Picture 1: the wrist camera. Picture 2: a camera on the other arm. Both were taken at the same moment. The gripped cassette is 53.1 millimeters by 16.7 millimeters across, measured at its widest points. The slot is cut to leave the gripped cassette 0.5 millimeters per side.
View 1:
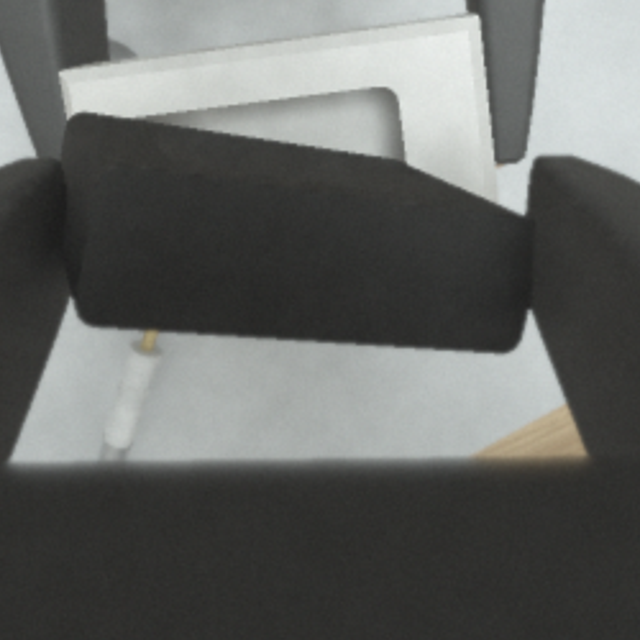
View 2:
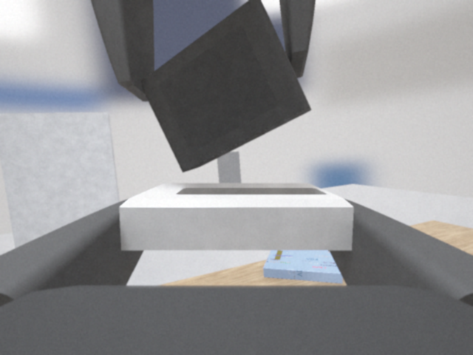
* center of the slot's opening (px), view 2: [250, 190]
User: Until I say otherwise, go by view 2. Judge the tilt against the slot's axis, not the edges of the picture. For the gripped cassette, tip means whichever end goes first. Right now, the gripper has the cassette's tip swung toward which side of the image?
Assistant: Right
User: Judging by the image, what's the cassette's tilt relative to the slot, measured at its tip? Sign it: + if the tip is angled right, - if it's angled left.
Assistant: 26°
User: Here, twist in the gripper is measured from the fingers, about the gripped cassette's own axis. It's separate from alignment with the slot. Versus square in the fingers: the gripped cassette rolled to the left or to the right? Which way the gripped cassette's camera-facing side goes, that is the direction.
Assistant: left
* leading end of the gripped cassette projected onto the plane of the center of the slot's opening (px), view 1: [259, 165]
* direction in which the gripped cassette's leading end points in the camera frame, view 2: [0.43, 0.90, 0.03]
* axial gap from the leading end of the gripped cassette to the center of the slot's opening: 18.3 mm
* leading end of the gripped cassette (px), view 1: [239, 191]
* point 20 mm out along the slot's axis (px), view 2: [250, 137]
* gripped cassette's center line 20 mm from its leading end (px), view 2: [222, 94]
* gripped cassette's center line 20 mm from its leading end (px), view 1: [280, 225]
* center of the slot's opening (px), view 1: [245, 155]
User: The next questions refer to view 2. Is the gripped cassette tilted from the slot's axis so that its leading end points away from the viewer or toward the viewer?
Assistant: toward
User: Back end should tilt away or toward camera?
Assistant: toward
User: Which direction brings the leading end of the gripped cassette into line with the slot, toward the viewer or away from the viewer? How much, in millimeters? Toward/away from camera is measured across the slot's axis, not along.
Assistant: 2.0 mm toward
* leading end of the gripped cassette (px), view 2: [244, 142]
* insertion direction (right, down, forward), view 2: [0.00, 0.99, 0.10]
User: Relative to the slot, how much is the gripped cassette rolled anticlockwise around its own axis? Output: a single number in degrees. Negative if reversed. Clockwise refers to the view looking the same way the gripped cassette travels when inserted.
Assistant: -20
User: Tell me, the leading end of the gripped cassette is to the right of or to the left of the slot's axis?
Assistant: left
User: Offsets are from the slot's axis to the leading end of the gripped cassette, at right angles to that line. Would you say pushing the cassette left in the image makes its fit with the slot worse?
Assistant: Yes
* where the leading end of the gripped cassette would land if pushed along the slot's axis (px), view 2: [244, 190]
